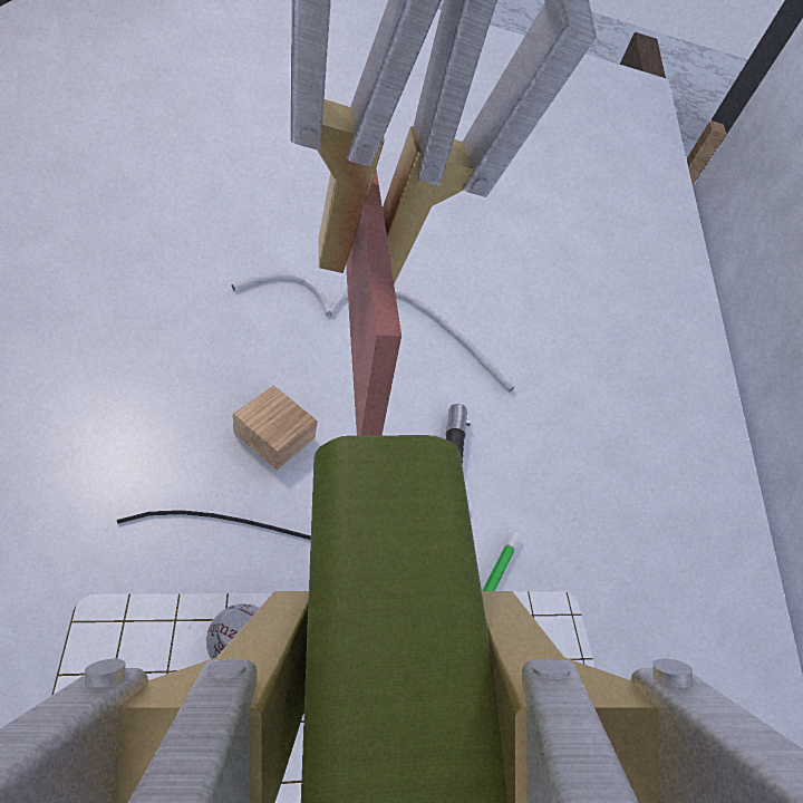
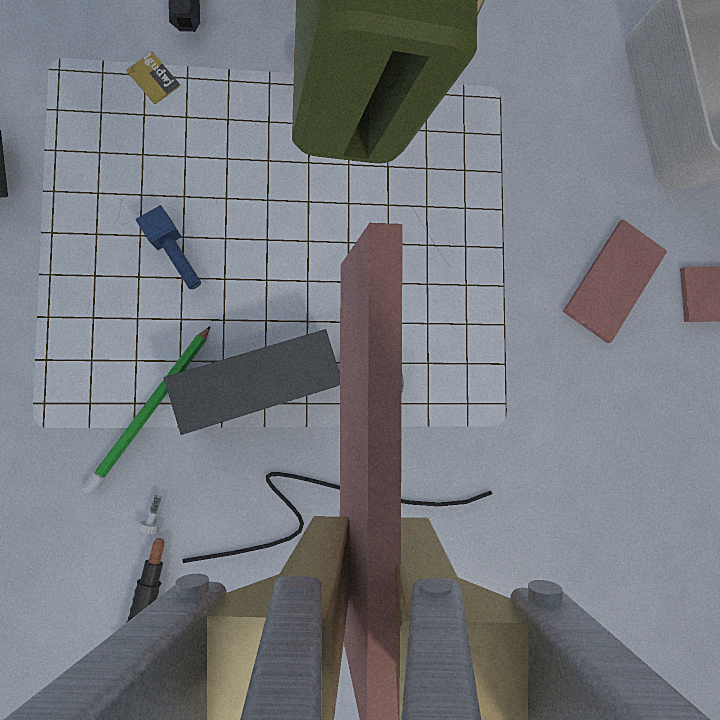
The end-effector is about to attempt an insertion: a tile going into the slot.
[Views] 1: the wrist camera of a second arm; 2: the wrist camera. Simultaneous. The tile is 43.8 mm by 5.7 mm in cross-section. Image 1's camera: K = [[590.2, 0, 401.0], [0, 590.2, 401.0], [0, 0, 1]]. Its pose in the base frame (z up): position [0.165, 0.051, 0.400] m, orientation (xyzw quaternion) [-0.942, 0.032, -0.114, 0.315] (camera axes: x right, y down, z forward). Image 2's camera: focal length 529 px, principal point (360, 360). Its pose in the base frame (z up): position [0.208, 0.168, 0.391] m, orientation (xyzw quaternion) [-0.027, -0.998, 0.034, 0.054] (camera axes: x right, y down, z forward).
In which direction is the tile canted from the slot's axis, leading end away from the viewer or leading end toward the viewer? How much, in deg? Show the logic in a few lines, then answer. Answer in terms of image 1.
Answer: Leading end at (377, 402)
50 mm back along its center line: (365, 281)
If it were straight, that would be at (371, 275)
The difference has a component of 5.4 px away from the viewer
At about 2.62 px/mm, that's 5.4 / 2.62 = 2.1 mm
Its rear end leans asin(2.1 / 50) = 2° that way, so its leading end points toward the viewer
Answer: Toward, 2 deg
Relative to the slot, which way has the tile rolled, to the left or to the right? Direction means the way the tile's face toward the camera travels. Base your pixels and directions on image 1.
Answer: Right
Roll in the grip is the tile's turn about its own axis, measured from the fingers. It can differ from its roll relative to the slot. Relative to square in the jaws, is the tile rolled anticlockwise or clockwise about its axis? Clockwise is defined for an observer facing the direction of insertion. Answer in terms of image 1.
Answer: Clockwise
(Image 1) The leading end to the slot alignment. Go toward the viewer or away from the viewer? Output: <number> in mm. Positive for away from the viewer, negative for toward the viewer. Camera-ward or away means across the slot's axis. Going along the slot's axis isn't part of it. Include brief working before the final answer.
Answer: Image 1: leading end at (377, 402), slot at (371, 505)
Image 2: leading end at (365, 247), slot at (378, 115)
Let g be the gap along the axis, d the offset away from image 1's camera, and s the offset to the right in image 1
s ≈ 2.4 mm
In image 1 it looks 25.5 mm out along the axis: 0.87 g - 0.5 d + 0.01 s = 25.5
In image 2 it looks 24.7 mm out along the axis: 0.9 g + 0.42 d - 0.14 s = 24.7
Solving: g = 28.5 mm, d = -1.4 mm
Answer: 1.4
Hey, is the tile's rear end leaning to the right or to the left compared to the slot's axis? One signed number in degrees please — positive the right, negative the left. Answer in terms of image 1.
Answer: -2
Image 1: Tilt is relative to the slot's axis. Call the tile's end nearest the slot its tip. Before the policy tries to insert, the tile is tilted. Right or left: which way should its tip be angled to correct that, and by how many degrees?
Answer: Left, 2 degrees
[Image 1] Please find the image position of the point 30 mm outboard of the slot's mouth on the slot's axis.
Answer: (367, 401)
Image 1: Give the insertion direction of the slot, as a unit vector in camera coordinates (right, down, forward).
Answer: [0.06, 0.77, -0.64]
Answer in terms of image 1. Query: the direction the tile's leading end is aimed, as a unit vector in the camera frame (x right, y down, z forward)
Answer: [0.10, 0.74, -0.67]
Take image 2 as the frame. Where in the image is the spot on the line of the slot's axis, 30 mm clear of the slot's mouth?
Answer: (374, 256)
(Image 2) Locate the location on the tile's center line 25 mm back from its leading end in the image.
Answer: (364, 369)
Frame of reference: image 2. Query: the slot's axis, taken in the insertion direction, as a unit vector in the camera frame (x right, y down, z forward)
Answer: [0.03, -1.00, 0.03]
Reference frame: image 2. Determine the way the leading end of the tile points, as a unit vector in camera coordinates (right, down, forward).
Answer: [0.00, -1.00, -0.02]
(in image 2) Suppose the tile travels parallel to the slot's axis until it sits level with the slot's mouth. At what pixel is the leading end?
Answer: (369, 110)
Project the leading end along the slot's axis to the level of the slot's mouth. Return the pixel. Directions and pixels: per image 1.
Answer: (382, 502)
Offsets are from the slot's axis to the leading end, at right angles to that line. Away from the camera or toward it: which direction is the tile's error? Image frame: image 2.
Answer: Toward the camera.
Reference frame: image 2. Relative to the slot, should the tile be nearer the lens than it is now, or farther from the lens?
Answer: Farther
